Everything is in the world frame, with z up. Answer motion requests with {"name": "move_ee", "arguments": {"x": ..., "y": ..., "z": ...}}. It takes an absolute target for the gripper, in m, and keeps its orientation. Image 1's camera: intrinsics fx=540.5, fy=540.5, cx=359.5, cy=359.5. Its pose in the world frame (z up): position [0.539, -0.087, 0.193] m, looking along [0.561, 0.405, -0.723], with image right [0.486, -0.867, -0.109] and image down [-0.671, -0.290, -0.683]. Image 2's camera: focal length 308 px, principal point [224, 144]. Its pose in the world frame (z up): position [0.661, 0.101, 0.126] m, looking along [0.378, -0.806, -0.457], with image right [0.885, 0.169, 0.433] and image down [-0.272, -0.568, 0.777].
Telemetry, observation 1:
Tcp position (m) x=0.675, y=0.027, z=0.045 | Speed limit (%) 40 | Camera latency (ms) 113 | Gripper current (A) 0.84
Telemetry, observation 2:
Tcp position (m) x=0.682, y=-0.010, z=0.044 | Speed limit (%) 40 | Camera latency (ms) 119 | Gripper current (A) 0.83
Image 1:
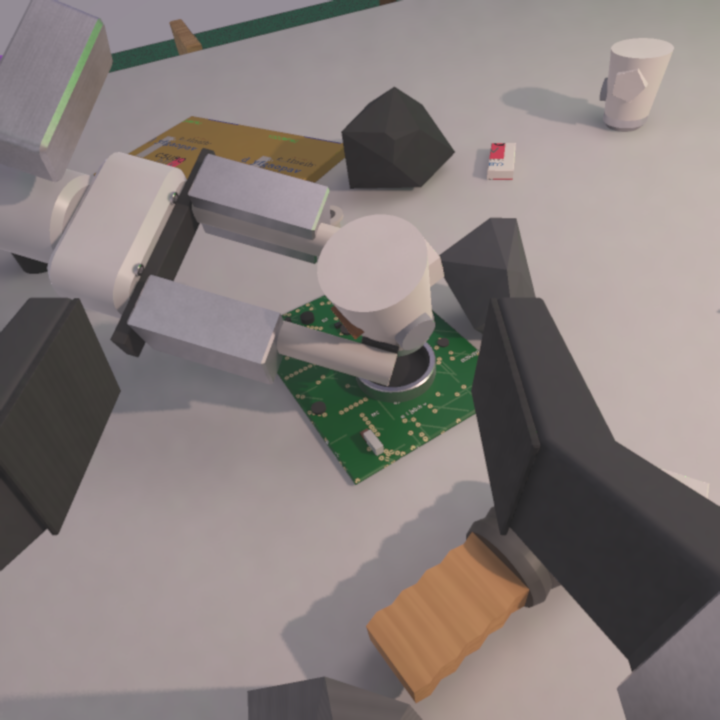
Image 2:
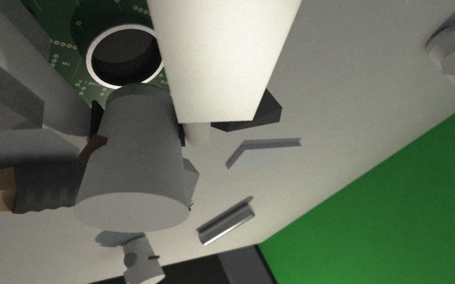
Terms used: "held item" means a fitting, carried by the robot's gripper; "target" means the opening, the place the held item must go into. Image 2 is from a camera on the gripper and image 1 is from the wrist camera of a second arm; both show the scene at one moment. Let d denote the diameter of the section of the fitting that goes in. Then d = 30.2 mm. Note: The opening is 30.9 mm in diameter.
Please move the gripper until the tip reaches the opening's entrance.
{"name": "move_ee", "arguments": {"x": 0.683, "y": -0.006, "z": 0.021}}
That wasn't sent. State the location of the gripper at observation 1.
x=0.675, y=0.027, z=0.045
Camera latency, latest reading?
119 ms
